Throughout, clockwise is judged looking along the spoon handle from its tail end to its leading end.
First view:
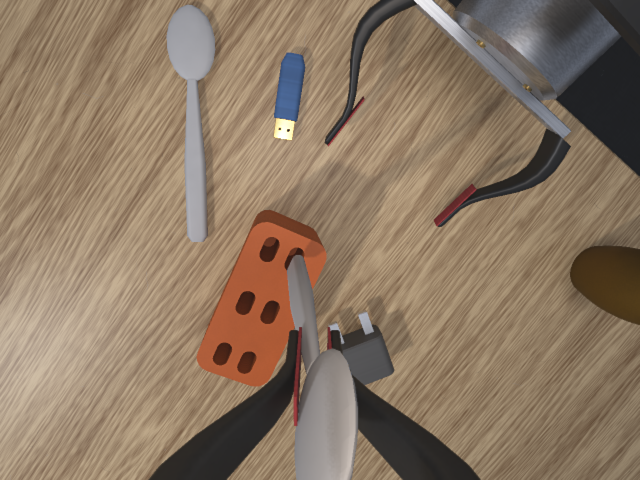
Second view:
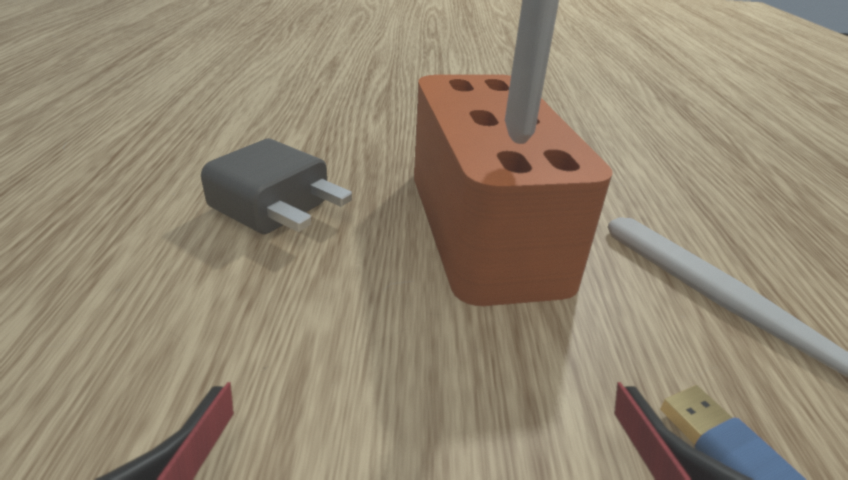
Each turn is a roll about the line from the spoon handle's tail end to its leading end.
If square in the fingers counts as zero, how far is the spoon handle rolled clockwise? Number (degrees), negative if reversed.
24.9

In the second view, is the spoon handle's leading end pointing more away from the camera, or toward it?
Away
